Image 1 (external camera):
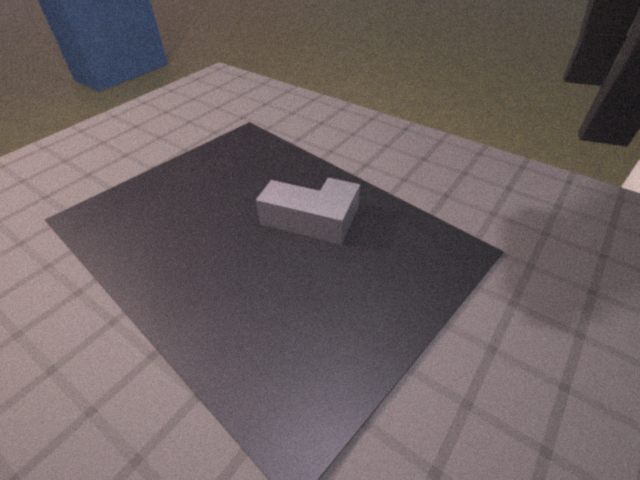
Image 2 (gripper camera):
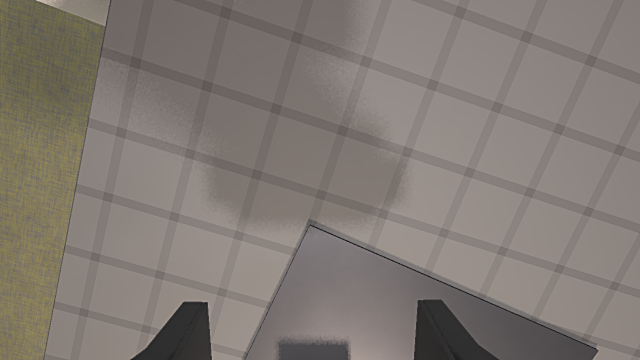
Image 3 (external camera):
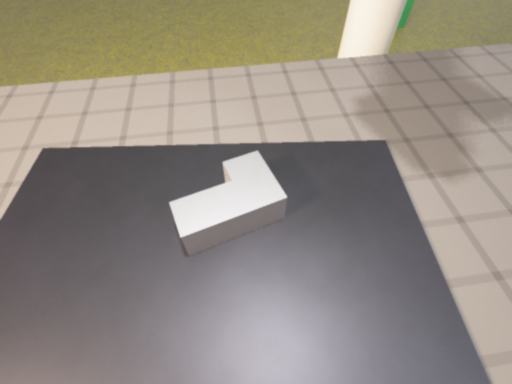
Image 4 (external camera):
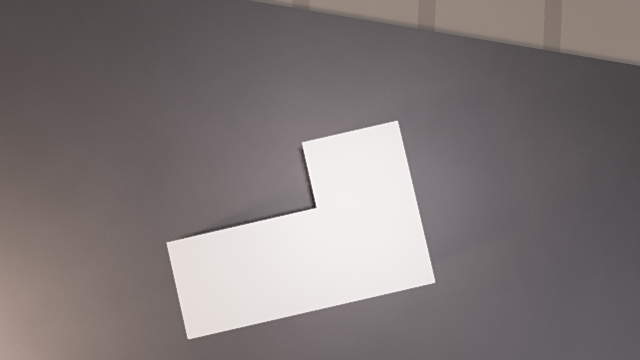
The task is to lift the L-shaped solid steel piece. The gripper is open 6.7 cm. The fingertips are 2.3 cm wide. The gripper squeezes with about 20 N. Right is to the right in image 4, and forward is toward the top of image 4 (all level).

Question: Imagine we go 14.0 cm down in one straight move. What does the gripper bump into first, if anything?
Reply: The table
